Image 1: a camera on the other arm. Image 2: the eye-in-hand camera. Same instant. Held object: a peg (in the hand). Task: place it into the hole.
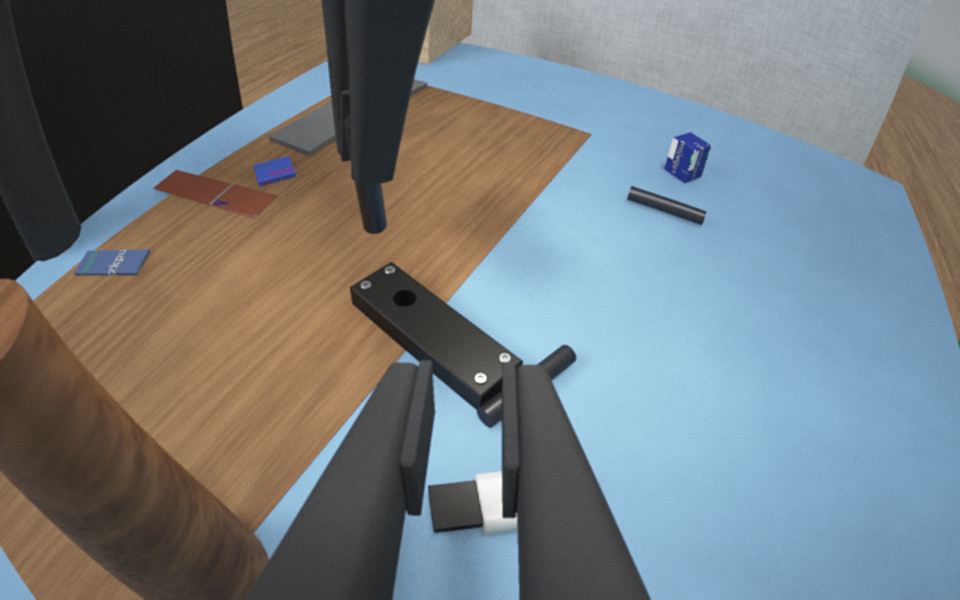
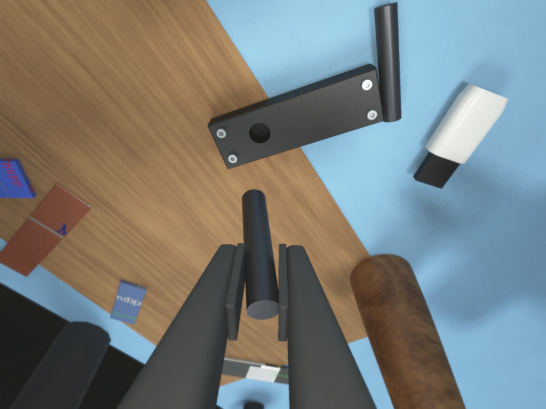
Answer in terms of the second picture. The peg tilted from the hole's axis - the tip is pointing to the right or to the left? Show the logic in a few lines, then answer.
Tip at [253, 198]
30 mm back along its center line: [258, 256]
If it were straight, that would be at [247, 249]
The difference has a component of 12.6 px to the right
At about 3.15 px/mm, that's 12.6 / 3.15 = 4.0 mm
Its tail end leans asin(4.0 / 30) = 8° that way, so its tip points to the left
So: Left
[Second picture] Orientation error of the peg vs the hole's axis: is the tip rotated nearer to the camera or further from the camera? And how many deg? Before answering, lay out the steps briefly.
If it were straight, the peg would be seen about 33° from end-on
It's seen about 38° from end-on
Its tail end leans 38 - 33 = 5° further from the camera, so its tip points nearer to the camera
So: Nearer, 5 degrees
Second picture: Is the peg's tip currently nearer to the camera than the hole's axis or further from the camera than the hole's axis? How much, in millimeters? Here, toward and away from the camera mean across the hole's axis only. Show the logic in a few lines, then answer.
The second picture: tip at [253, 198], hole at [259, 133]
The first picture: tip at [375, 225], hole at [404, 298]
Let g be the gap along the axis, d the offset away from the second picture's camera, and s the offset to the right in the second picture
s ≈ 1.2 mm
In the second picture it looks 25.4 mm out along the axis: 0.35 g + 0.94 d - 0.01 s = 25.4
In the first picture it looks 28.6 mm out along the axis: 0.7 g - 0.14 d - 0.7 s = 28.6
Solving: g = 44.2 mm, d = 10.6 mm
So: Further, 10.6 mm
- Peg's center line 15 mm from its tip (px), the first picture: [370, 197]
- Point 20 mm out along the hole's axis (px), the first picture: [402, 265]
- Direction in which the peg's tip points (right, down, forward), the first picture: [-0.04, 0.58, 0.81]
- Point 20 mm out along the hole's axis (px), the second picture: [257, 149]
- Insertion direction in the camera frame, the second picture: [0.02, -0.55, 0.84]
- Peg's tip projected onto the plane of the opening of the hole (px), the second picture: [259, 152]
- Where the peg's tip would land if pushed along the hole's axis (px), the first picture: [382, 304]
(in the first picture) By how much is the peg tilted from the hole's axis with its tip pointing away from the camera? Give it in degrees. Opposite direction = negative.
8
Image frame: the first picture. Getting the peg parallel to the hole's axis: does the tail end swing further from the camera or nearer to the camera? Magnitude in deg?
Further, 8 degrees
